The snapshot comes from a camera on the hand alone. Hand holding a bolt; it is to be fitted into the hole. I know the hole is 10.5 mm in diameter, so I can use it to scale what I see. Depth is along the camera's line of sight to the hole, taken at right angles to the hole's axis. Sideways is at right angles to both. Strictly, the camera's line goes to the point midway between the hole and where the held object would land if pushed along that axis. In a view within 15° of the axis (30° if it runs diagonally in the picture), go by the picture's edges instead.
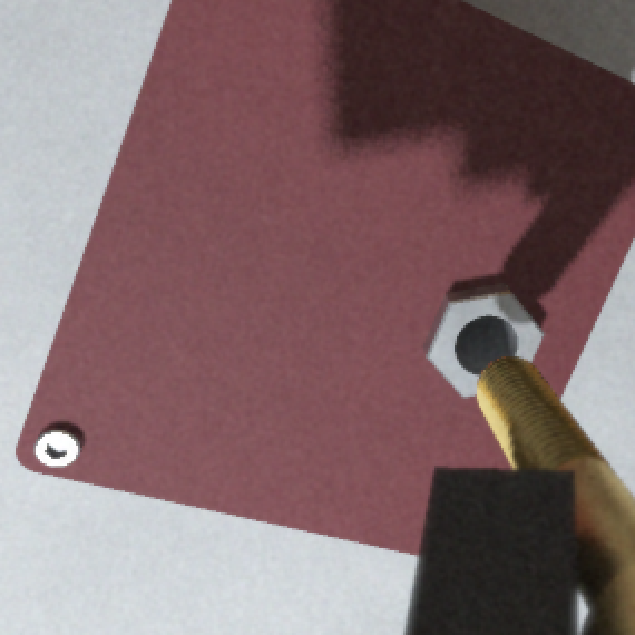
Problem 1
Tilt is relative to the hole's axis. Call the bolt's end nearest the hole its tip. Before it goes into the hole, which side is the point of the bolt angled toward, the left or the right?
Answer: It's angled toward the left.

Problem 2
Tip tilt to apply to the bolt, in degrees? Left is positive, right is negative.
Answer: -2.0°

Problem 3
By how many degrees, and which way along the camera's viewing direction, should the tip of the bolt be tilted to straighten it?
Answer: 1.9° toward the camera

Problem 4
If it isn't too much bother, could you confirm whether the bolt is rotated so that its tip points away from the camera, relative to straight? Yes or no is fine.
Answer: Yes

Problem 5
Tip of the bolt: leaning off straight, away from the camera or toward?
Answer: Away
